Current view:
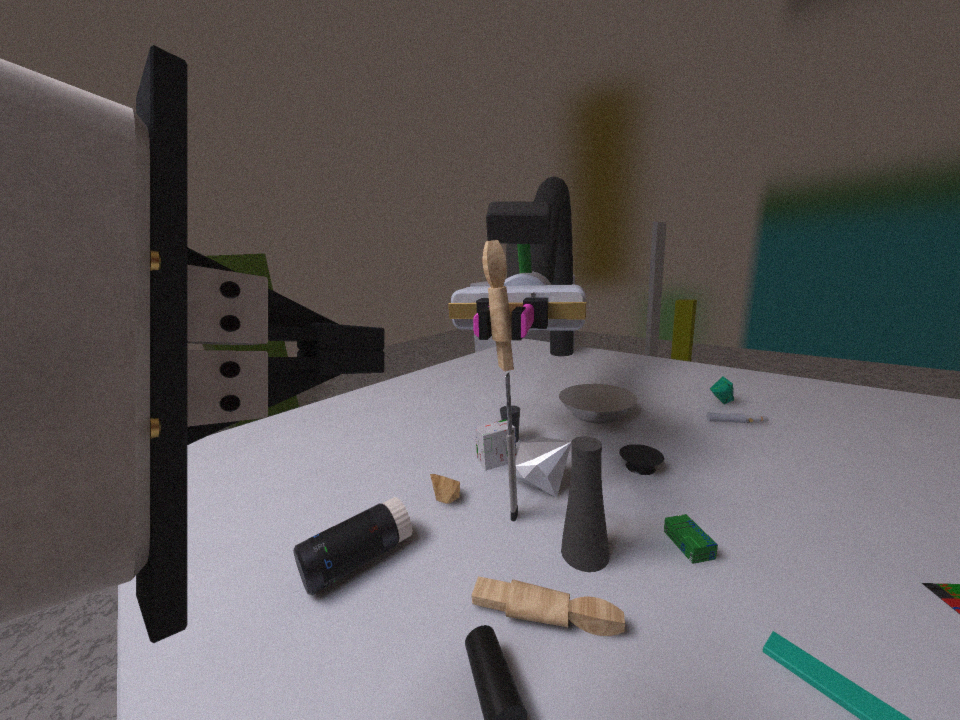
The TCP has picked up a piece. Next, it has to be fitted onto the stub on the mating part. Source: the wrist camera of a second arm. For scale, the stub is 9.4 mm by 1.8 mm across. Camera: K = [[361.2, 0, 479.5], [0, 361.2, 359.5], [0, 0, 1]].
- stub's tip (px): [507, 374]
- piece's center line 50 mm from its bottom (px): [499, 305]
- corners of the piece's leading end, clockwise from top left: [498, 366], [508, 364], [514, 369], [504, 371]
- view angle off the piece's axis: 72°
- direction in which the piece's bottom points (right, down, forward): [0.13, 0.95, 0.28]
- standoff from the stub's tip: 6 mm
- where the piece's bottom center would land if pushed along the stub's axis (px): [506, 375]
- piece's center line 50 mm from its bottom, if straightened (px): [502, 304]
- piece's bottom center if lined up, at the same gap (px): [507, 366]

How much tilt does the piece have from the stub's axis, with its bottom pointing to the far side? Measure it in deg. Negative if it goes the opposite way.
1

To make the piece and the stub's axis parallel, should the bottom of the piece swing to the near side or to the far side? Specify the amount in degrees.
near side, 1°

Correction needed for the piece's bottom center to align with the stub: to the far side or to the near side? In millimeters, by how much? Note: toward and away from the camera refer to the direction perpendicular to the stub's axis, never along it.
Unclear from this view: somewhere between 1 mm to the near side and 10 mm to the far side. A closer look or another angle would help.

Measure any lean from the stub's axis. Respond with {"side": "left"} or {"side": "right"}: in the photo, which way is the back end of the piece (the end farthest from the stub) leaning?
{"side": "left"}

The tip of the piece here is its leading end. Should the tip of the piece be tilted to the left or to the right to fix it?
The tip should be tilted to the left.

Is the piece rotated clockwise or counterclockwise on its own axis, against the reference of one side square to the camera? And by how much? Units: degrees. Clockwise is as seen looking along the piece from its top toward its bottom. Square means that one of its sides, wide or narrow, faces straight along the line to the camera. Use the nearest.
counterclockwise, 15°

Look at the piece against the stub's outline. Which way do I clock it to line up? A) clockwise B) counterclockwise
A

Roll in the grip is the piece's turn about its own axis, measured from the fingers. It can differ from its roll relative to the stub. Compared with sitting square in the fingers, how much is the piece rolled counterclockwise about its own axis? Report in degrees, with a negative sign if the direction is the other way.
27
